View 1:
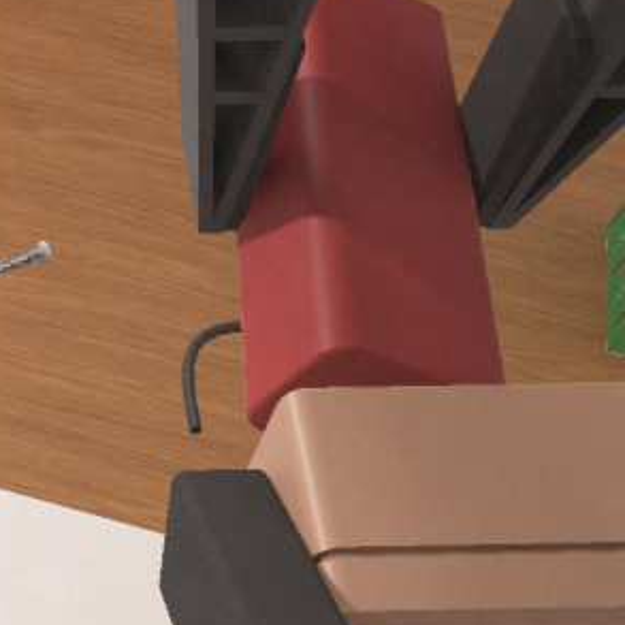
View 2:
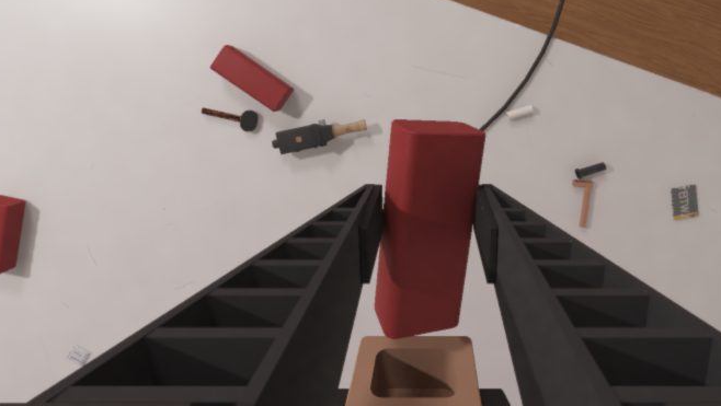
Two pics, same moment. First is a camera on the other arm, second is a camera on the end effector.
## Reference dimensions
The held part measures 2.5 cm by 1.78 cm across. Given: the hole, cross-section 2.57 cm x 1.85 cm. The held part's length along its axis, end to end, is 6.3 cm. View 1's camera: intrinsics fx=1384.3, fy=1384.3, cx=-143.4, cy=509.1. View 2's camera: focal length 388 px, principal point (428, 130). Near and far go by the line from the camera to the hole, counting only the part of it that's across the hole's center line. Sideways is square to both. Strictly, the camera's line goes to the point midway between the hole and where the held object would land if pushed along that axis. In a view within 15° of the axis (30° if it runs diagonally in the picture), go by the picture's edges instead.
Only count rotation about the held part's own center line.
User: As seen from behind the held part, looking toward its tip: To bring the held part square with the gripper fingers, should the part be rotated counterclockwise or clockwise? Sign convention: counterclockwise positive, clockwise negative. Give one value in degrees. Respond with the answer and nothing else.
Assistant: -22
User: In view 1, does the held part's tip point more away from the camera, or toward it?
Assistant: Toward
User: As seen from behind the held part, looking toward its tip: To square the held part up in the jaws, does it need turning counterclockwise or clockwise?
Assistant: Clockwise
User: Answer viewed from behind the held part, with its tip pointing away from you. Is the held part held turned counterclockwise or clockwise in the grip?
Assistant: Counterclockwise
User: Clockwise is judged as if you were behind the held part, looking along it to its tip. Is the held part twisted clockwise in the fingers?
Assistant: No
